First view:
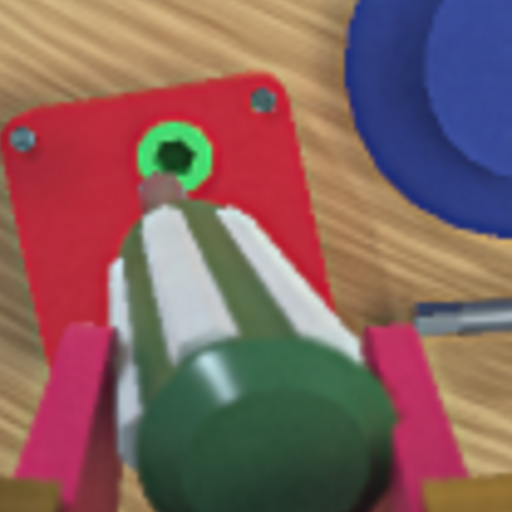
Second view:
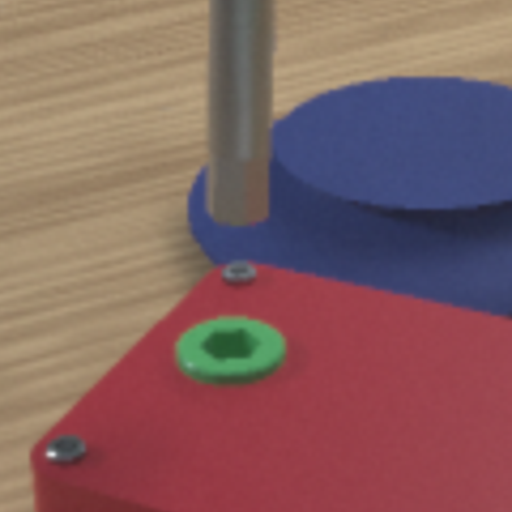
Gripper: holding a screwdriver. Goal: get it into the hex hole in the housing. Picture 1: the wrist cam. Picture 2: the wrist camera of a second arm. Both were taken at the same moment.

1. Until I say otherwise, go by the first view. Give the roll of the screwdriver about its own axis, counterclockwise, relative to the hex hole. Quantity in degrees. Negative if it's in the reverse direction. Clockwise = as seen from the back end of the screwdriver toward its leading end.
-21
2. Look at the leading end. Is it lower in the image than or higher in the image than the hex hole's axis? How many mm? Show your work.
Leading end at x=160, y=190, hex hole at x=174, y=158
Gap along the axis ≈ 22.6 mm
Pushed straight in, it lands at x=167, y=172
Its miss has a component of 14.5 px down in the image
Scale that way ≈ 4.45 px/mm
Offset = 14.5 / 4.45 = 3.3 mm
Final answer: 3.3 mm lower
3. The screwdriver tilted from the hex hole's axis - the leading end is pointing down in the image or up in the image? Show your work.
Leading end at x=160, y=190
50 mm back along its center line: x=179, y=238
If it were straight, that would be at x=136, y=246
The difference has a component of 9.2 px up in the image
At about 6.21 px/mm, that's 9.2 / 6.21 = 1.5 mm
Its back end leans asin(1.5 / 50) = 2° that way, so its leading end points down in the image
Final answer: down
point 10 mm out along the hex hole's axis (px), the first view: x=171, y=165
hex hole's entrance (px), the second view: x=230, y=344
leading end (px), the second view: x=237, y=216
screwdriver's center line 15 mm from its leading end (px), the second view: x=239, y=113
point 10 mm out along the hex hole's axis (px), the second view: x=228, y=285
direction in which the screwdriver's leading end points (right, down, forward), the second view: [0.00, 0.93, 0.37]
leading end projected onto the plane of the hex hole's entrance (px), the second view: x=242, y=355
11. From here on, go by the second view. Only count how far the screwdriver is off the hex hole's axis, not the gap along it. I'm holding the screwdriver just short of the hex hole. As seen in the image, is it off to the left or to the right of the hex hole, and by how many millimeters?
To the right, 1.7 mm
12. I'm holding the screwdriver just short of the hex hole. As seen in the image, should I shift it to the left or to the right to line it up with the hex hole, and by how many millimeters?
To the left, 1.7 mm
